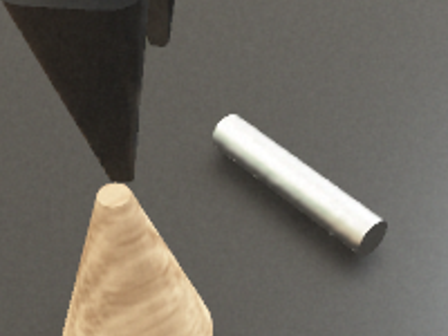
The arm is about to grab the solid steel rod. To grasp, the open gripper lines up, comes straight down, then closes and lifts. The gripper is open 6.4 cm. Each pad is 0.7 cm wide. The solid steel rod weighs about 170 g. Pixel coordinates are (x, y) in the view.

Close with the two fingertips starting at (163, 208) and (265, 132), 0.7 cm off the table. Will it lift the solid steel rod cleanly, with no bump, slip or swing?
Yes
